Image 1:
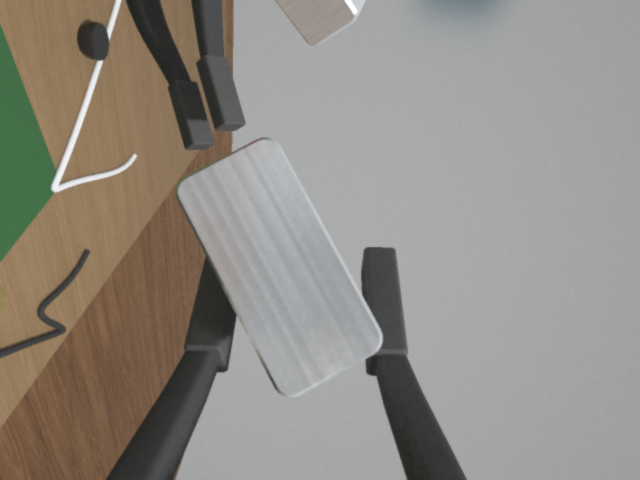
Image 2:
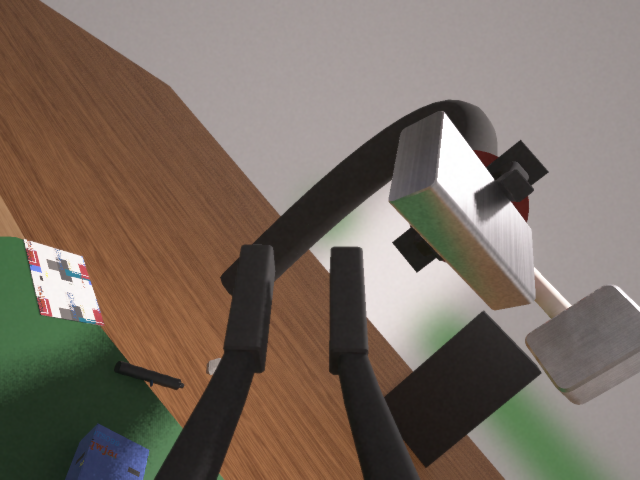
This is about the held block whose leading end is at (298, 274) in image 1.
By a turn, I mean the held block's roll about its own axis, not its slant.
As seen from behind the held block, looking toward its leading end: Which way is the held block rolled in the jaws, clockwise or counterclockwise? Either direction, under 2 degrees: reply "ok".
Counterclockwise
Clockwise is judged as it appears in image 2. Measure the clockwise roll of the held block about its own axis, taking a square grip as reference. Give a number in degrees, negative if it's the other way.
30
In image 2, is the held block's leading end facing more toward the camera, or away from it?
Toward
